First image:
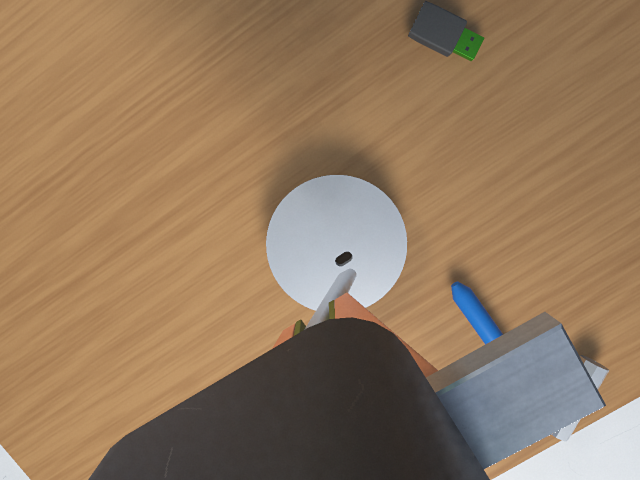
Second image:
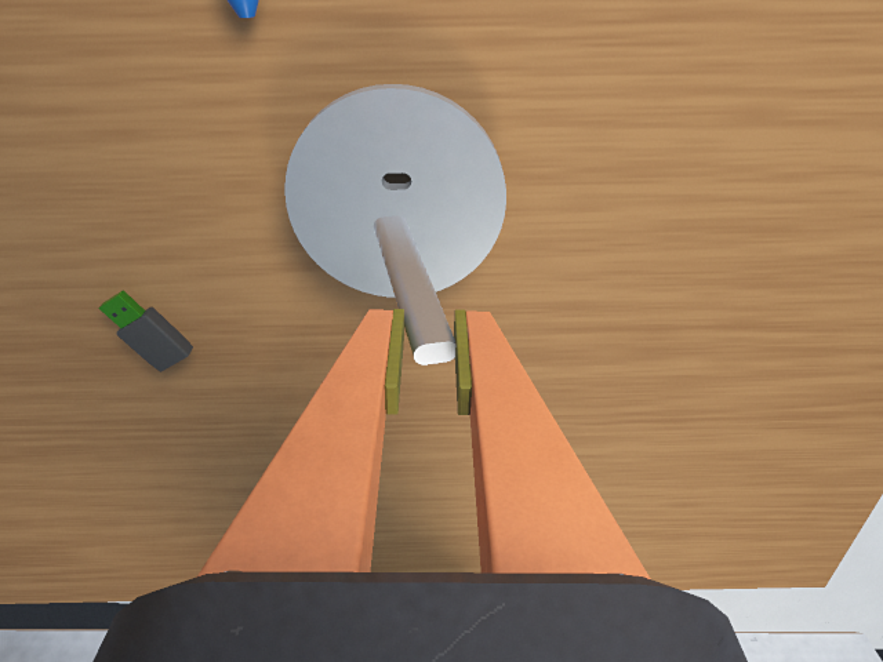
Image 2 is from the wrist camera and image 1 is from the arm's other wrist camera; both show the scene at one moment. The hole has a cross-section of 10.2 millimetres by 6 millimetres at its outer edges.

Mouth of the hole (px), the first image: (343, 259)
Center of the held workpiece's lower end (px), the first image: (346, 276)
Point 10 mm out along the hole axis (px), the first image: (344, 262)
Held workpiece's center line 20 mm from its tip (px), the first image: (338, 291)
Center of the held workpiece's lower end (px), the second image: (390, 225)
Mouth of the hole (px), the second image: (396, 181)
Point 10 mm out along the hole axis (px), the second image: (395, 192)
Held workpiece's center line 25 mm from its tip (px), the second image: (406, 269)
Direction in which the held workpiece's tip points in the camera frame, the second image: [-0.23, -0.59, 0.77]
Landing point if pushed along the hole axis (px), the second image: (396, 179)
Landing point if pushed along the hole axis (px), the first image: (344, 260)
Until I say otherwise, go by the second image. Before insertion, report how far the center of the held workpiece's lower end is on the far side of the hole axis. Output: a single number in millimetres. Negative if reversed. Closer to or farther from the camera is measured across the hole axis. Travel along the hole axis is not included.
-0.7
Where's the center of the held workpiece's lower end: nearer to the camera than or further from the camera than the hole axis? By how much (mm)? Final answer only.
0.7 mm nearer
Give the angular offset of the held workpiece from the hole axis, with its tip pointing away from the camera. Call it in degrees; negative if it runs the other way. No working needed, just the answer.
0
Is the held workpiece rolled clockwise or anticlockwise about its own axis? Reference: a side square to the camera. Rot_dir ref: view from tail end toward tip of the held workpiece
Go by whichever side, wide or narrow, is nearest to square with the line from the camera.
Clockwise
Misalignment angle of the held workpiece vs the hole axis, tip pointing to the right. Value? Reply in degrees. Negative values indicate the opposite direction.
-13
